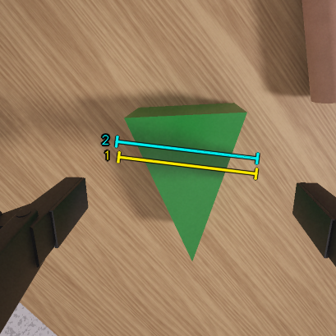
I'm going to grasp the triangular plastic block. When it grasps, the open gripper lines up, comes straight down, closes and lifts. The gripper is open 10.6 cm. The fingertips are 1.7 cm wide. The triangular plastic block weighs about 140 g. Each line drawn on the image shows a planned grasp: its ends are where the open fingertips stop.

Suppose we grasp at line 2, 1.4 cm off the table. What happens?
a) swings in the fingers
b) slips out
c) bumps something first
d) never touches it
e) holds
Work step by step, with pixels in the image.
Open fingertips: [116, 141] and [257, 158]
Way in: clear.
The fingers overlap it by 2.6 cm from their tips.
Width at the pads: 5.8 cm
Once gripped, the pads press on it about 20° from head-on.
Weight: about 140 g
Center of mass: [187, 157], 0.4 cm horizontally from the middle of where it's gripped
The pads can hold that.
Answer: e
